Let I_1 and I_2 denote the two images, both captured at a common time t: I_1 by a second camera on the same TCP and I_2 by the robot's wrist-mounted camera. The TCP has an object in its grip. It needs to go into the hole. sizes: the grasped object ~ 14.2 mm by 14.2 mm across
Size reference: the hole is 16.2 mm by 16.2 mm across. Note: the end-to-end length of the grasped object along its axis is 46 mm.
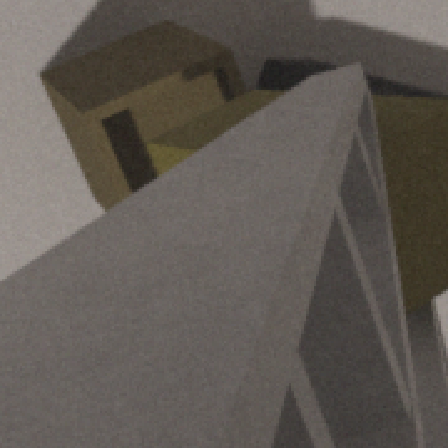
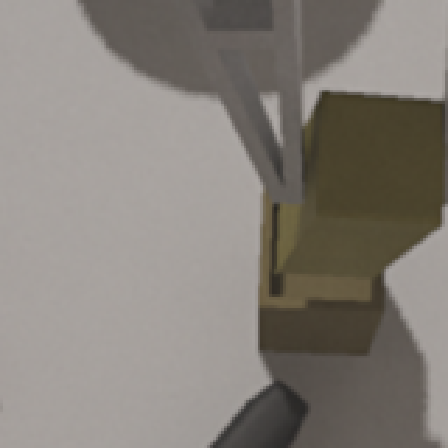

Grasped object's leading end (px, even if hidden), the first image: x=221, y=171
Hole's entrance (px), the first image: x=187, y=153
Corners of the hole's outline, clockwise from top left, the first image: x=100, y=120, x=223, y=65, x=269, y=183, x=151, y=239
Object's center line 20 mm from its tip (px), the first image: x=297, y=186
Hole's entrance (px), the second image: x=322, y=248
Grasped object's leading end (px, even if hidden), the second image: x=326, y=228
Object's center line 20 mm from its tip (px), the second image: x=347, y=202
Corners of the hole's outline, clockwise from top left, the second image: x=272, y=196, x=375, y=201, x=374, y=300, x=268, y=296
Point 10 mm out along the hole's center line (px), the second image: x=326, y=227
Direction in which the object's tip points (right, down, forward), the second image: [-0.15, 0.13, 0.98]
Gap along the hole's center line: 12 mm
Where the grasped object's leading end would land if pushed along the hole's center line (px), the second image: x=322, y=253
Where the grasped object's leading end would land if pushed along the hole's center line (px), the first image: x=193, y=150

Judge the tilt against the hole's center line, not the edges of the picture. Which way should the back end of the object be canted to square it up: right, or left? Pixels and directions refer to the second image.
It should be canted left.

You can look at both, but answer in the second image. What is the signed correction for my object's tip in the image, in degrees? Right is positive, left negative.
6°

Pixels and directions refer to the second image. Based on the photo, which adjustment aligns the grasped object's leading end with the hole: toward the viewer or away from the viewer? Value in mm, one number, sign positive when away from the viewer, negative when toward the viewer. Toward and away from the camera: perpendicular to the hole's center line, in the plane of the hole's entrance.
1

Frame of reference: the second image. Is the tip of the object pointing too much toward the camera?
No

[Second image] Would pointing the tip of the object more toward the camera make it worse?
No

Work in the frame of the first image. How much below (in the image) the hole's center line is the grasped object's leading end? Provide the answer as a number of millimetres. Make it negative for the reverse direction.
0

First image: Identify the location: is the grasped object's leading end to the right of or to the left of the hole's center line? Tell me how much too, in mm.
Right, 1 mm

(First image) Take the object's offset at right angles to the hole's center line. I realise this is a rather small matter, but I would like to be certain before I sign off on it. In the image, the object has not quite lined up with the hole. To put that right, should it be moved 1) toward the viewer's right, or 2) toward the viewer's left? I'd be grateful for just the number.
2
